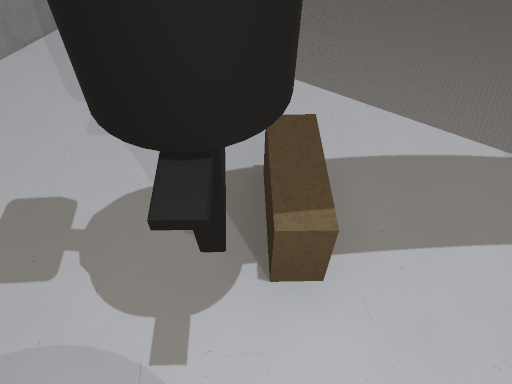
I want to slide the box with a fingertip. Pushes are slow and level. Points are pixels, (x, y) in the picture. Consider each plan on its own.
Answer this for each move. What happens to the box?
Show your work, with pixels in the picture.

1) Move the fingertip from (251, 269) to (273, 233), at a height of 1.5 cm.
Center of mass: (293, 195)
Looking along the push, its line passes 0.1 cm left of the center of mass.
The fingertip meets that side 60° from head-on, so it slides along it, and the force ends up right of the center of mass.
That turns it counterclockwise.
Answer: It slides, and turns counterclockwise by about 15° (seen from above).

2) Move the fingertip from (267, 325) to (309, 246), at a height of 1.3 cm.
Center of mass: (293, 195)
Looking along the push, its line passes 2.2 cm right of the center of mass.
Pushing on the right turns it counterclockwise.
Answer: It slides, and turns counterclockwise by about 10° (seen from above).

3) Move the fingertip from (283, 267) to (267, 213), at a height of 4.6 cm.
Center of mass: (293, 195)
Looking along the push, its line passes 2.4 cm left of the center of mass.
Pushing on the left turns it clockwise.
Answer: It slides, and turns clockwise by about 10° (seen from above).
